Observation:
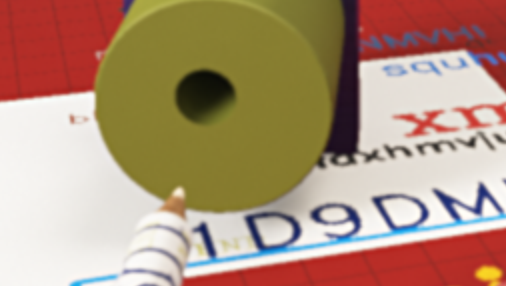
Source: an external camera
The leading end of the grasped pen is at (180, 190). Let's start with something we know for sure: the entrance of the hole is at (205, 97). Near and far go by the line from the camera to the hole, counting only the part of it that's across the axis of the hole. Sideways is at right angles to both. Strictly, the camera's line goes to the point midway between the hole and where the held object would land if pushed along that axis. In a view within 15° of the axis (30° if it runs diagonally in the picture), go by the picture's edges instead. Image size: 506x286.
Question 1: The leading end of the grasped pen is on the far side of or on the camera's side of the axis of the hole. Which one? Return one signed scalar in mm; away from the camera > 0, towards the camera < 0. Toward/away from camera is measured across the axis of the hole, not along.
-4.3
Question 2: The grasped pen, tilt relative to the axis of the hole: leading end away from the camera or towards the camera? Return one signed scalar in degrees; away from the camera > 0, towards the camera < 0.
0
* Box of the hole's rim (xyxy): [174, 69, 236, 125]
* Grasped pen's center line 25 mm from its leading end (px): (152, 273)
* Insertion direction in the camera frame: [-0.04, -0.35, 0.94]
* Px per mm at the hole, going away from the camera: 4.8
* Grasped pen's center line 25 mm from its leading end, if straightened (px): (152, 273)
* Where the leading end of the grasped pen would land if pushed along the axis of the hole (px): (217, 79)
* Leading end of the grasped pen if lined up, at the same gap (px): (166, 211)
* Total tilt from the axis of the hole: 0 deg
